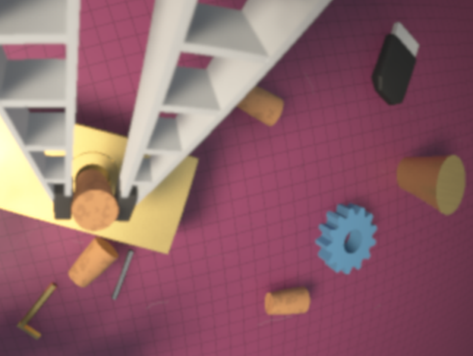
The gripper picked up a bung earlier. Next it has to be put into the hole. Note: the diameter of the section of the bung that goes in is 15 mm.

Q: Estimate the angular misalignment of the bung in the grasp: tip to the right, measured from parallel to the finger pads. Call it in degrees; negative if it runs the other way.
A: 0
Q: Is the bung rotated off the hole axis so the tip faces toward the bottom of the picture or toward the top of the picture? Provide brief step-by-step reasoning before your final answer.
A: Tip at [91, 184]
20 mm back along its center line: [94, 205]
If it were straight, that would be at [87, 193]
The difference has a component of 12.4 px toward the bottom of the picture
At about 2.78 px/mm, that's 12.4 / 2.78 = 4.5 mm
Its rear end leans asin(4.5 / 20) = 13° that way, so its tip points toward the top of the picture
Answer: up
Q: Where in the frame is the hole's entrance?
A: [92, 181]
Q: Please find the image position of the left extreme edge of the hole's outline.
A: [74, 181]
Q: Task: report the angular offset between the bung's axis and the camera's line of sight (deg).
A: 23 degrees
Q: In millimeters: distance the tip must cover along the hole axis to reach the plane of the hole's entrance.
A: Unclear from nearly end-on: probably 0 to 15 mm. A look from the side would help.
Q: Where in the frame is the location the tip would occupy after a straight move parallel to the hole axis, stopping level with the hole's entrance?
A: [92, 181]
